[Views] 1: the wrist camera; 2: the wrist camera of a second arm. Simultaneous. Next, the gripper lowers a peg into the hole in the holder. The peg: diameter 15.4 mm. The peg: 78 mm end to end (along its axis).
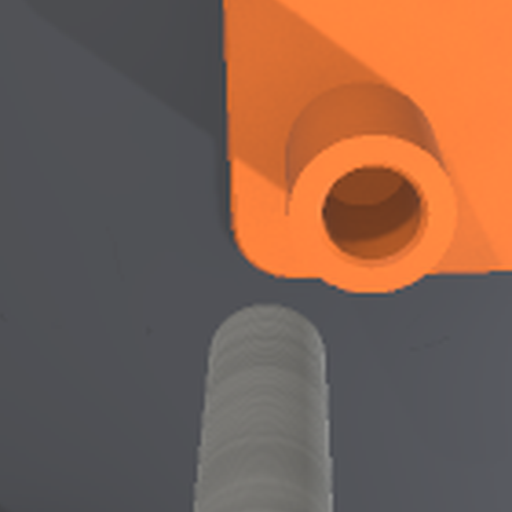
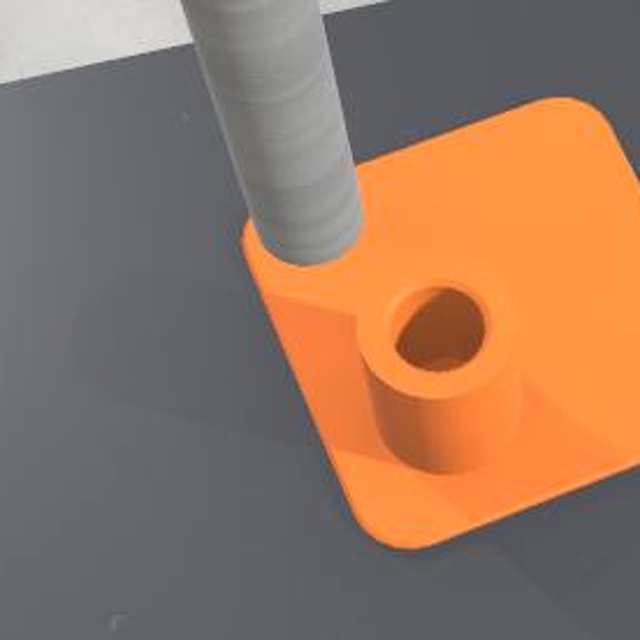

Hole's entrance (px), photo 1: [372, 215]
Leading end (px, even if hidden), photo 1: [267, 350]
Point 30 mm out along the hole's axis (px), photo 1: [386, 289]
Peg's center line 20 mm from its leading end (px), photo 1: [265, 418]
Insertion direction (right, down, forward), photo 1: [0.00, -0.28, 0.96]
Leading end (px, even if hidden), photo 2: [311, 225]
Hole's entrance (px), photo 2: [437, 325]
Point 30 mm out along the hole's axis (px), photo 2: [424, 227]
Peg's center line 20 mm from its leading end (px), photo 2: [288, 141]
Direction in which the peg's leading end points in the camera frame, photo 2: [0.00, 0.31, 0.95]
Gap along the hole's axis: 44.3 mm
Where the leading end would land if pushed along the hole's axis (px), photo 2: [346, 373]
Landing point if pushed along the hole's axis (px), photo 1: [266, 232]
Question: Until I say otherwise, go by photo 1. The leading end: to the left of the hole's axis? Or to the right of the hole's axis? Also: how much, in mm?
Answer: Left, 17.1 mm
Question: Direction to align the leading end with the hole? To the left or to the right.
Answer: Right
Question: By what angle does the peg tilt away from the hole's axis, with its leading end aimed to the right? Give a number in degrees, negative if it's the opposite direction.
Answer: 1
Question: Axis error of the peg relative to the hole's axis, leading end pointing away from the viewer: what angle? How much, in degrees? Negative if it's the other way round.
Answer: 0
